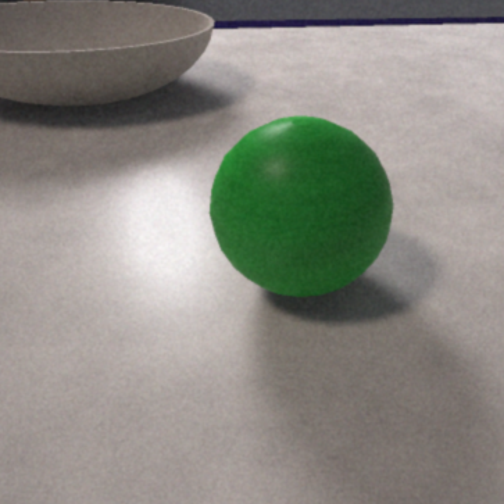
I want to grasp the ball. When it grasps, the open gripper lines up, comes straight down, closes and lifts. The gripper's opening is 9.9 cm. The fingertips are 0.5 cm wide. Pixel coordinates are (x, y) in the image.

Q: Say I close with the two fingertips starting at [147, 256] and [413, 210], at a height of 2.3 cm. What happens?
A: It's held firmly, and lifts cleanly.
